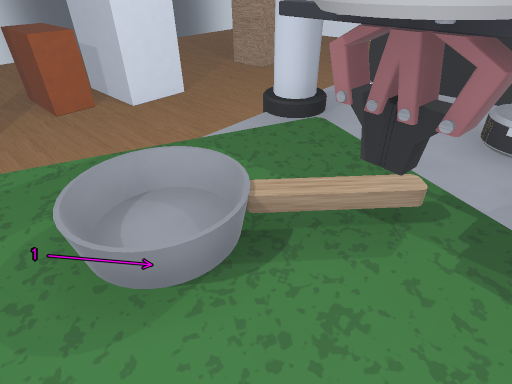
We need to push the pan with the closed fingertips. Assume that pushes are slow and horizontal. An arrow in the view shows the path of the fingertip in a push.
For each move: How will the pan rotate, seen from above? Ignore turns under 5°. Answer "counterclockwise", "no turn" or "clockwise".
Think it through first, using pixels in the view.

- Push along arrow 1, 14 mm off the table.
Center of mass: [178, 214]
Path: [48, 255] to [151, 264]
Looking along the push, its line passes 51 mm right of the center of mass.
Pushing on the right turns it counterclockwise.
Answer: counterclockwise
